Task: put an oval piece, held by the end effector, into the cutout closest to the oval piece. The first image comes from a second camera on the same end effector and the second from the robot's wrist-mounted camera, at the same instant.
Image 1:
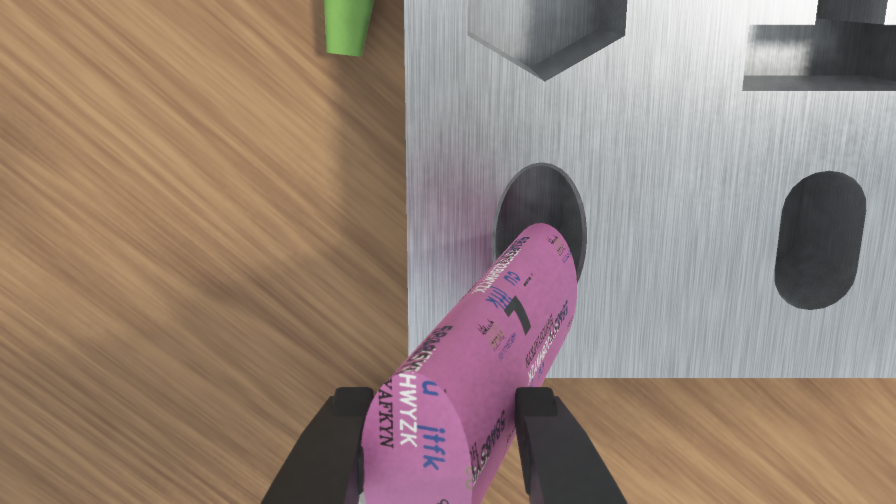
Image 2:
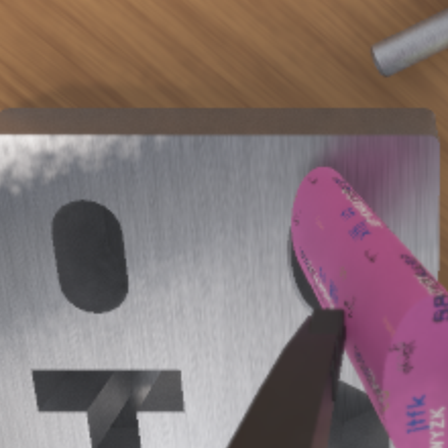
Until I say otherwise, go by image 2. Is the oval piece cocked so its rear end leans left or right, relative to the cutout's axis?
right
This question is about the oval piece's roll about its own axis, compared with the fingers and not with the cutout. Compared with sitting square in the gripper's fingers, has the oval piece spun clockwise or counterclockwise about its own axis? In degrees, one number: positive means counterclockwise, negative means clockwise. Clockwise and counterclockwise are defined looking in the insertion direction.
0
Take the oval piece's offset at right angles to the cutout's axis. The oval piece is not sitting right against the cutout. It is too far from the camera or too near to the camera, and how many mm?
Too near to the camera, by 11 mm.
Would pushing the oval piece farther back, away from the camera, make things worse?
No
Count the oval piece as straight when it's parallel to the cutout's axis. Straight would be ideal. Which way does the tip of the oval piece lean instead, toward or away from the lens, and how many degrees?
Away from the lens, 6°
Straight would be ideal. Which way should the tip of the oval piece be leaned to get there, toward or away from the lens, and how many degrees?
Toward the lens, 6°
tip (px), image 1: (539,291)
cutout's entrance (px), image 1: (539,242)
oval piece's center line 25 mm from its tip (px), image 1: (514,328)
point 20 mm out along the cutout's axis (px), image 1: (548,267)
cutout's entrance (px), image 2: (327,258)
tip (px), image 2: (323,225)
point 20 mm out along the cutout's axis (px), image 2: (319,287)
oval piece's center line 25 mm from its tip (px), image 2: (345,258)
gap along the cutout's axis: 4 mm
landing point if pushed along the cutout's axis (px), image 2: (325,221)
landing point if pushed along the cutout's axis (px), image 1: (538,285)
